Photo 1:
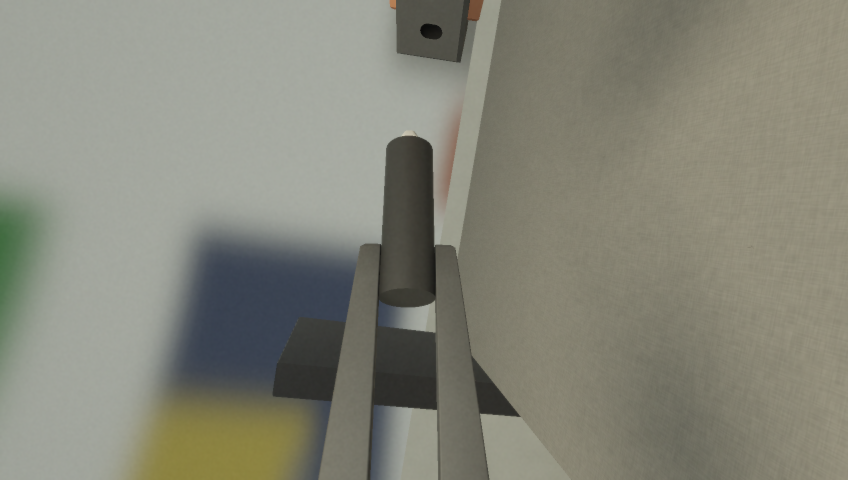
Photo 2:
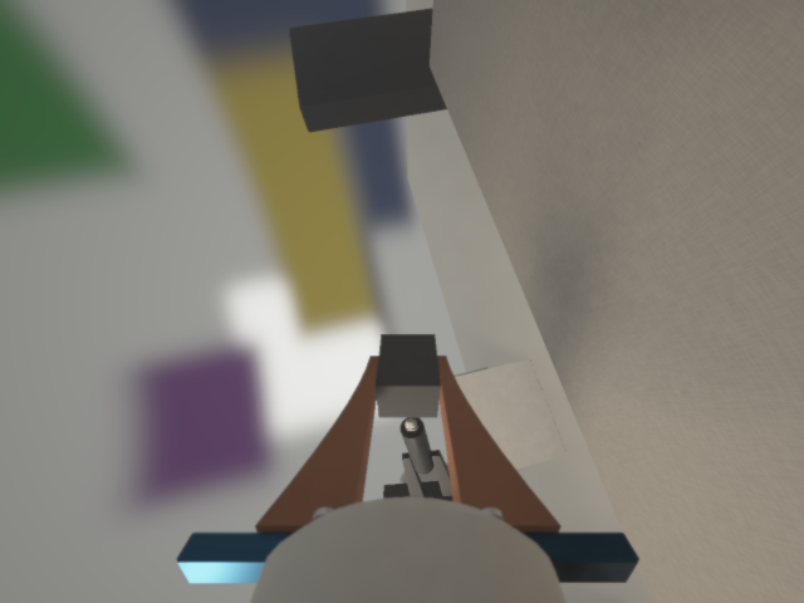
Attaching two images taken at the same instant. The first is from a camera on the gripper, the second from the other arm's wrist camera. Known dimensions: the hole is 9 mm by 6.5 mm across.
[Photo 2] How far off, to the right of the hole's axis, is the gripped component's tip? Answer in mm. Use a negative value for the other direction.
+0.4
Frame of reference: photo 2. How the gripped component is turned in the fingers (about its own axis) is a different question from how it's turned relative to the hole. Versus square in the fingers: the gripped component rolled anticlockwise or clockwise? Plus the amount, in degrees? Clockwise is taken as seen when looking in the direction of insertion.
0°
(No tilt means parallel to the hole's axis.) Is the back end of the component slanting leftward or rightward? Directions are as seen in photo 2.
It slants rightward.
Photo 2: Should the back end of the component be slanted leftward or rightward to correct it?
It should be slanted leftward.
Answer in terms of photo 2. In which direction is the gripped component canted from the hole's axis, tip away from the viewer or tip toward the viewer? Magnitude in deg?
0°
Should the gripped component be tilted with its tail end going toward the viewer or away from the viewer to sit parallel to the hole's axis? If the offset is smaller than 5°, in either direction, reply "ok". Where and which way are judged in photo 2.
ok
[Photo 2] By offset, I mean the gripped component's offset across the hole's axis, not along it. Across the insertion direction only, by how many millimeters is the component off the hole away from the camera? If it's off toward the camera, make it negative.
+8.3 mm
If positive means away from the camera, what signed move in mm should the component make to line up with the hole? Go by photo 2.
-8.3 mm
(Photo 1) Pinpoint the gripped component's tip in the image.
x=409, y=133
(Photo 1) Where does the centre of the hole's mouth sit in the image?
x=431, y=31
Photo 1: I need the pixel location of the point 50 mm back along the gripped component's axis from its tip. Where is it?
x=407, y=256
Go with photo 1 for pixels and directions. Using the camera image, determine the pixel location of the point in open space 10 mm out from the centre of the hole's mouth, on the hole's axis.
x=426, y=47
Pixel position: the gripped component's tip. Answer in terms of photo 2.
x=409, y=420
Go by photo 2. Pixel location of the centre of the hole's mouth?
x=409, y=387
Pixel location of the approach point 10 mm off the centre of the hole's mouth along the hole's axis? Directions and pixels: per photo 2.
x=409, y=398
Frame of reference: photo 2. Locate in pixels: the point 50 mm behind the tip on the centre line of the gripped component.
x=421, y=455
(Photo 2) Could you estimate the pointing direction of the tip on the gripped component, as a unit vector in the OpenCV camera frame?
[-0.18, -0.79, -0.59]
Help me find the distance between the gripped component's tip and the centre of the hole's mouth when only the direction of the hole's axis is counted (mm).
47.0 mm
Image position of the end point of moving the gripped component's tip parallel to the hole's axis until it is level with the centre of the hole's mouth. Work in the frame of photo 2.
x=410, y=374
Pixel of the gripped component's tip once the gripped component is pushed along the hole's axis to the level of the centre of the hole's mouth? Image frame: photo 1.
x=431, y=50
